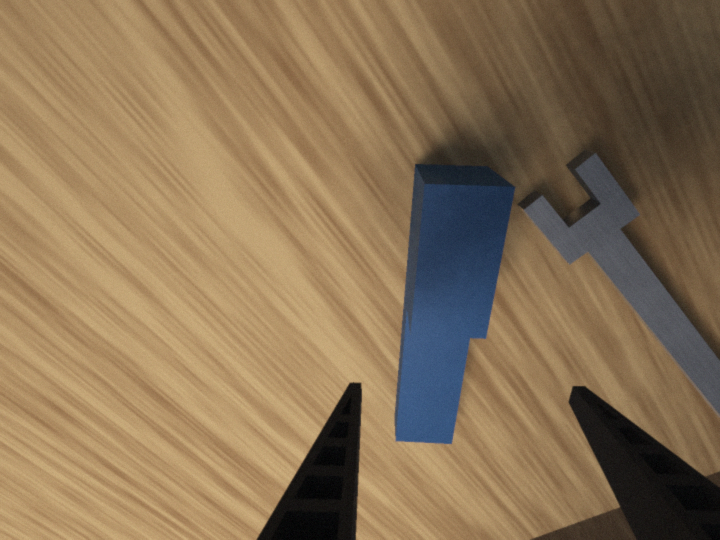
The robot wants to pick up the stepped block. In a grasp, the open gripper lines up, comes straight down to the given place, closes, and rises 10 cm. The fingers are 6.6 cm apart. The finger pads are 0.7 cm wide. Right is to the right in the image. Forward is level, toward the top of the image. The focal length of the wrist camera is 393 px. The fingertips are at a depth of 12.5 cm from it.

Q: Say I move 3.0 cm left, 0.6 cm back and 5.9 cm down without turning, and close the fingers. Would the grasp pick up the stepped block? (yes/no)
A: no

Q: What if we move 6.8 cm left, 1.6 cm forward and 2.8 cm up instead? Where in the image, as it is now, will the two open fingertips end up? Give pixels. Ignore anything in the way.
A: (81, 412) and (348, 417)

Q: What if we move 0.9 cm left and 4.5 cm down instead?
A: (343, 316) and (500, 318)

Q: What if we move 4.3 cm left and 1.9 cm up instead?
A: (207, 433) and (442, 439)
